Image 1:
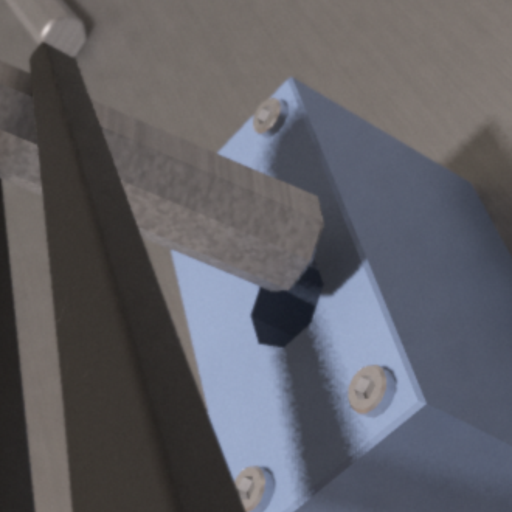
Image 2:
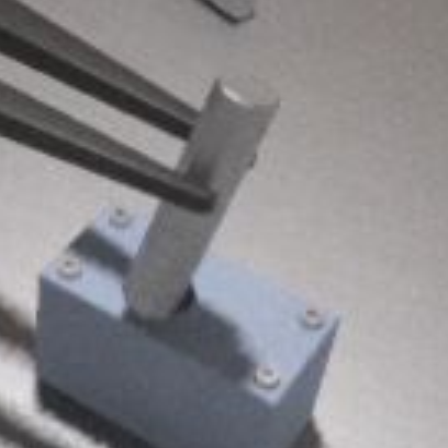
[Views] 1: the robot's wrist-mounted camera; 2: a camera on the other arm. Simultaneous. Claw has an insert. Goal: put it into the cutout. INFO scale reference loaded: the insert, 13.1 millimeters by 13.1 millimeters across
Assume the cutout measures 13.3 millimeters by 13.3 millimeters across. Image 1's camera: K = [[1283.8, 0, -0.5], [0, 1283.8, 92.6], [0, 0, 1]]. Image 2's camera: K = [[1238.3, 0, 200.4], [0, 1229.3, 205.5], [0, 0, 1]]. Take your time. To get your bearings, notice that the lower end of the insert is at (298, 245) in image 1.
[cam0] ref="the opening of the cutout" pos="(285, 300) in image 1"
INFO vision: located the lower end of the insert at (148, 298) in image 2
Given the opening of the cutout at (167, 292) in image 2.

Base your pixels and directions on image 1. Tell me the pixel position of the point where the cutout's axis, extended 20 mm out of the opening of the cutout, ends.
(173, 243)

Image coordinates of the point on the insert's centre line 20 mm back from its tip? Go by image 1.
(163, 188)

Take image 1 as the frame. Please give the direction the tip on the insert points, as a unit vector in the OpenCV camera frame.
[0.91, 0.39, 0.12]

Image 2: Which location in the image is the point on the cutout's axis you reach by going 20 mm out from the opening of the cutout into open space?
(175, 236)

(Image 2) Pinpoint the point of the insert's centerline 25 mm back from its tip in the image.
(184, 224)

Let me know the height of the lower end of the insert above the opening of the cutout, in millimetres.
6

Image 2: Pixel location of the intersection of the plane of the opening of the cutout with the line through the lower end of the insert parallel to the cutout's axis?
(147, 313)

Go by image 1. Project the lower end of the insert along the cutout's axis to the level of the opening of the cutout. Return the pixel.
(329, 262)

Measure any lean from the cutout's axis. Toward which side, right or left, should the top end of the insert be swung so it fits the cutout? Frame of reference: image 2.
left

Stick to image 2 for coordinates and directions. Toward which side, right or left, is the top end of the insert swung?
right

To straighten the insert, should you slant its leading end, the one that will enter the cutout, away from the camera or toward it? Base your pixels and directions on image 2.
away

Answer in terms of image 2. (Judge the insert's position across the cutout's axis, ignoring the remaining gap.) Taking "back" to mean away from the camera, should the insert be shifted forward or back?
back
